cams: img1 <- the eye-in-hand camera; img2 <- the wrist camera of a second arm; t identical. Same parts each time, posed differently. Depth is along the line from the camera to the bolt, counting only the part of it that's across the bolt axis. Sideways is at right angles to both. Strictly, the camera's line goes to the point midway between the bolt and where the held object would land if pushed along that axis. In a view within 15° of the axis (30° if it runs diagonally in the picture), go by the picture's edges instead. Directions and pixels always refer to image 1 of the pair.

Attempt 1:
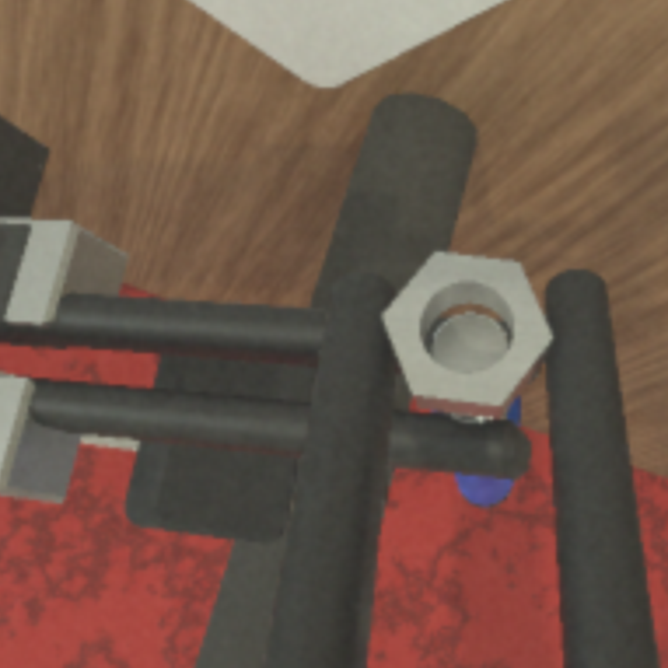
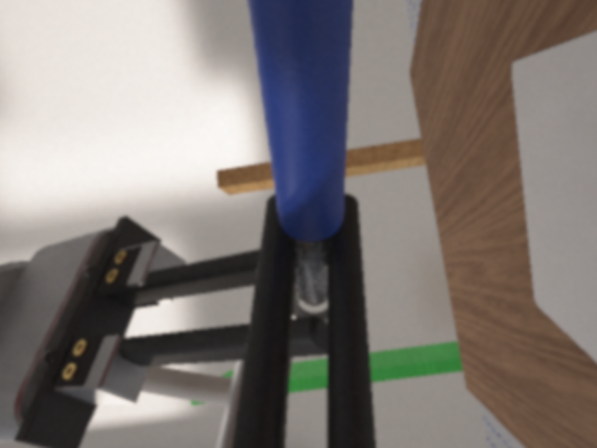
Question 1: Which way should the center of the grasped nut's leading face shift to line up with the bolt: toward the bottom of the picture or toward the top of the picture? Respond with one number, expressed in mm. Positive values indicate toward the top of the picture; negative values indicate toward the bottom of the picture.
0.1
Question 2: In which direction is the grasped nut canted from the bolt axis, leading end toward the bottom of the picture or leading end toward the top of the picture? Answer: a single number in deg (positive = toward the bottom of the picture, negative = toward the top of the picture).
0

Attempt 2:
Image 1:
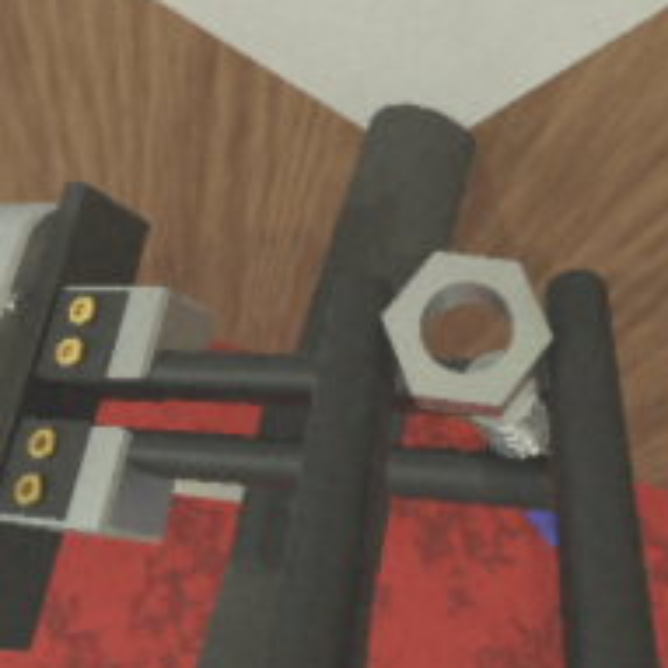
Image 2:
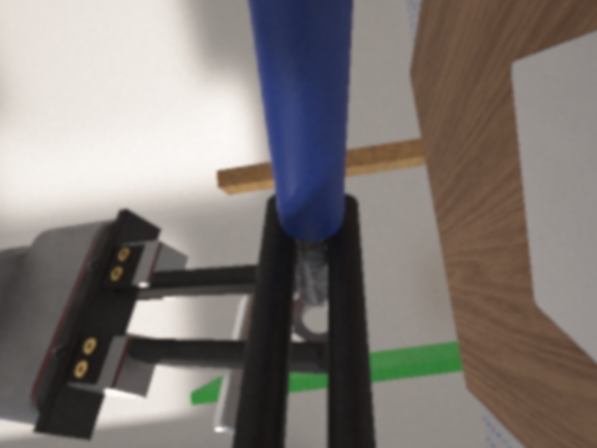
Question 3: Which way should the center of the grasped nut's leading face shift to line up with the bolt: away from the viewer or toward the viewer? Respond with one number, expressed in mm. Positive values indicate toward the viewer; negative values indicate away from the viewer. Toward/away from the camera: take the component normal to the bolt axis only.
1.8
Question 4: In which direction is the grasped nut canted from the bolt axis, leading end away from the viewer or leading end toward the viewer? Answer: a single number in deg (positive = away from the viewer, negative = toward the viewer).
6

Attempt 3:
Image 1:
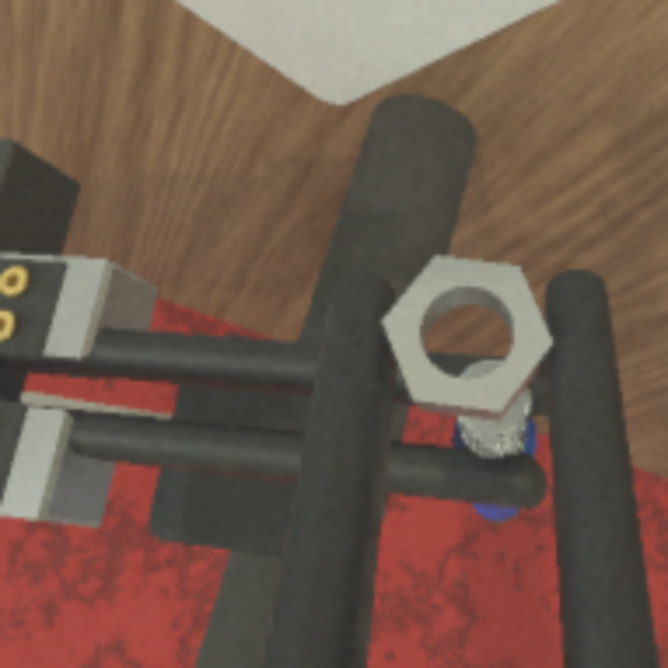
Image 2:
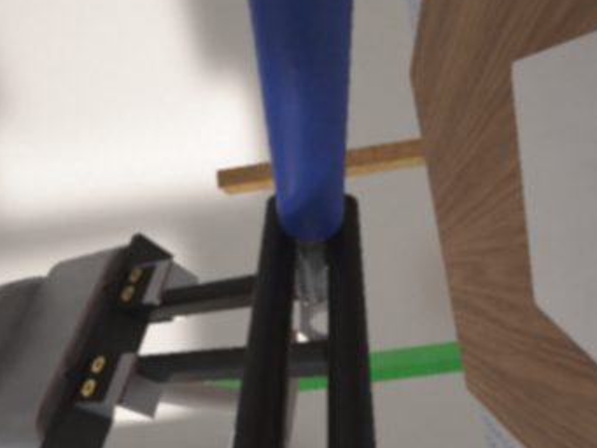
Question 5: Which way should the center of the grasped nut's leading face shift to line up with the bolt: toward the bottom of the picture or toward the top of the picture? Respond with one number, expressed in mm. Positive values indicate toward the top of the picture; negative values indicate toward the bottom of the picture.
-3.5
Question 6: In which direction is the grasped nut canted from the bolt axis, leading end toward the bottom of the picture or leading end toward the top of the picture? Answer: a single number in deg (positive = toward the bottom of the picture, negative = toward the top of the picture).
-2

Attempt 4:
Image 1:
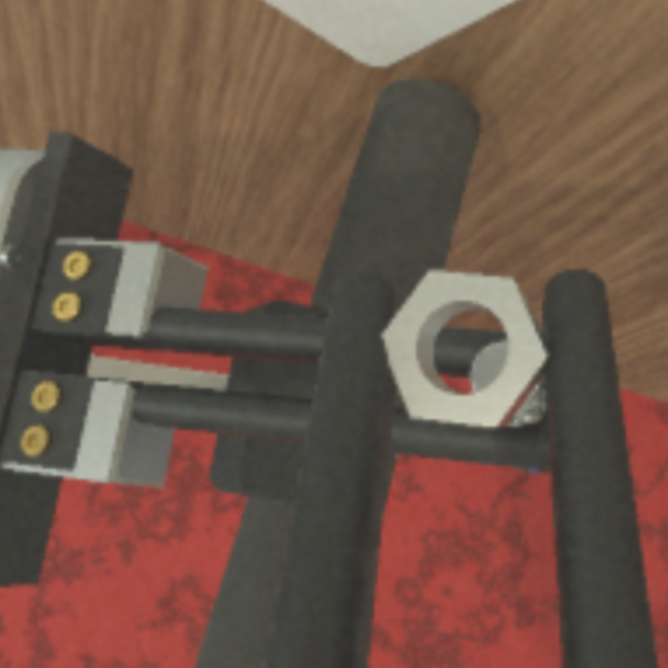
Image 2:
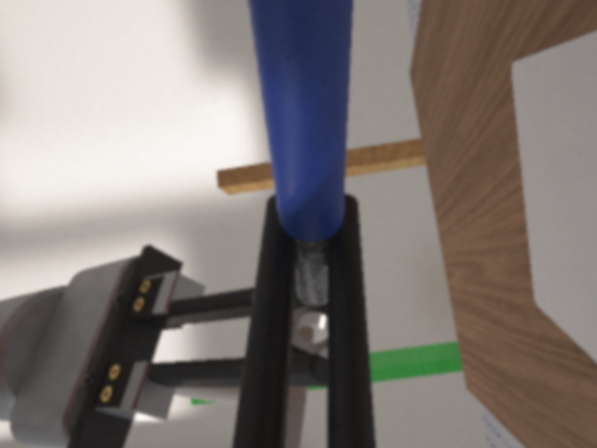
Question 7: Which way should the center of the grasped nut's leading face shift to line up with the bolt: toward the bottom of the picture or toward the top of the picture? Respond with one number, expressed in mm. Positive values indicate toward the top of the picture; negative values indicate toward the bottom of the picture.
0.5
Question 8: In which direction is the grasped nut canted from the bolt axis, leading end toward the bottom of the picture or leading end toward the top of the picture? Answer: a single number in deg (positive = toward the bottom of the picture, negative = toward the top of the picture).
-6

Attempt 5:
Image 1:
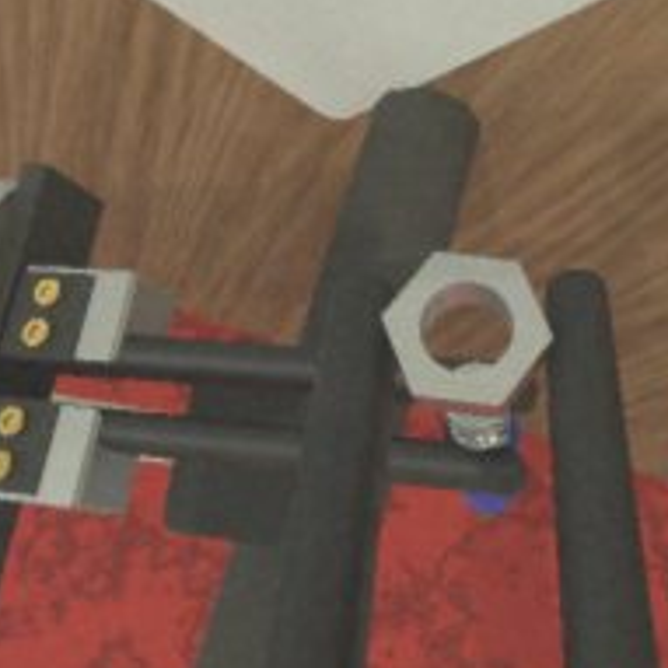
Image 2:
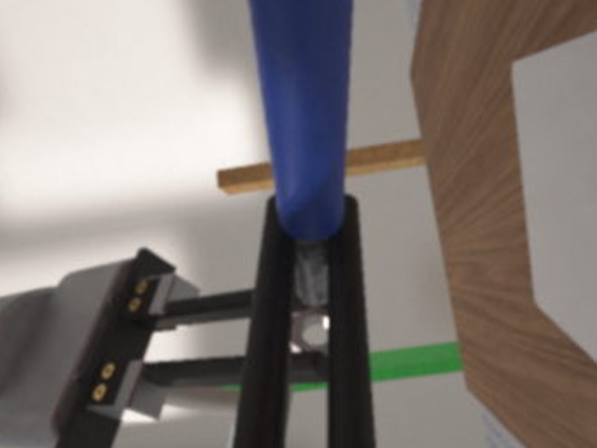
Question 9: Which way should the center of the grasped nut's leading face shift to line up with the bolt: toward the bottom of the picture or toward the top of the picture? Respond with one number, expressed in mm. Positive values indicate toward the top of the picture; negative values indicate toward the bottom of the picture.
0.0
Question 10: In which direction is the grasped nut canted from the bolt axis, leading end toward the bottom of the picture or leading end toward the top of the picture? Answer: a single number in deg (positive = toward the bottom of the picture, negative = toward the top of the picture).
0

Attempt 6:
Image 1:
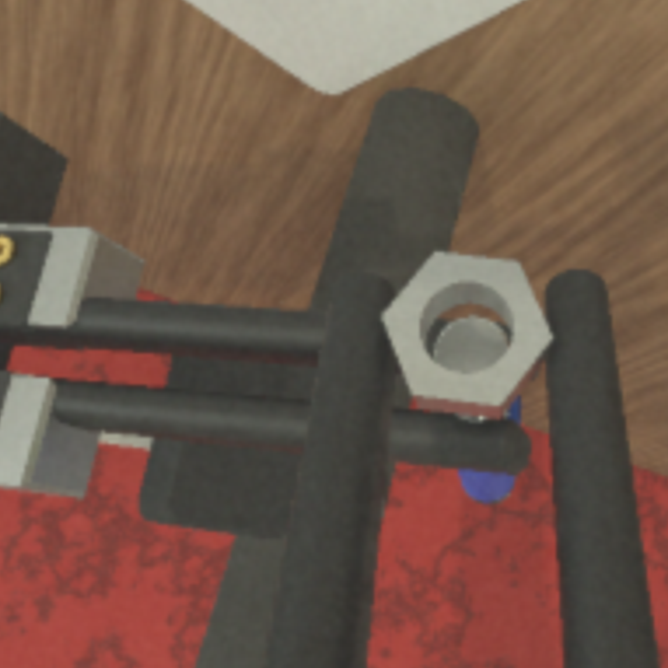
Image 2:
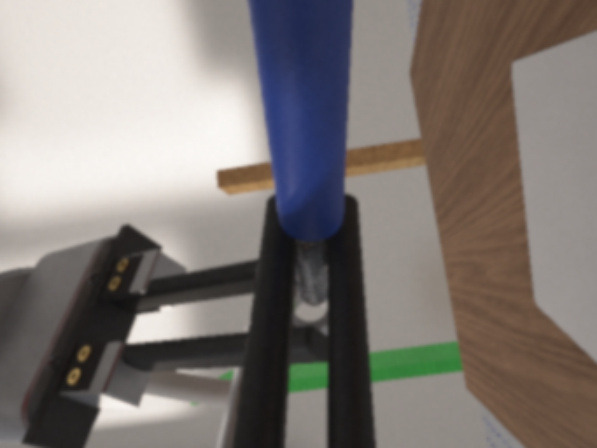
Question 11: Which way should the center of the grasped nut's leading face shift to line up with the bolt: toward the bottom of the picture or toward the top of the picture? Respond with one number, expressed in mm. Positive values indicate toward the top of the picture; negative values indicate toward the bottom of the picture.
1.5
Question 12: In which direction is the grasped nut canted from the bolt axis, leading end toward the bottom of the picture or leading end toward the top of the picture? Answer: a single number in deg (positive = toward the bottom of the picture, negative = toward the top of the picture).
0
